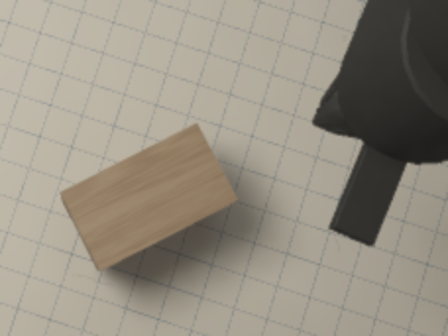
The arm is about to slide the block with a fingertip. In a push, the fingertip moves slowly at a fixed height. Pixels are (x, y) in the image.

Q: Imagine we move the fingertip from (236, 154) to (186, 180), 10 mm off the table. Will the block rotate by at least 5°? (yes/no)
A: no
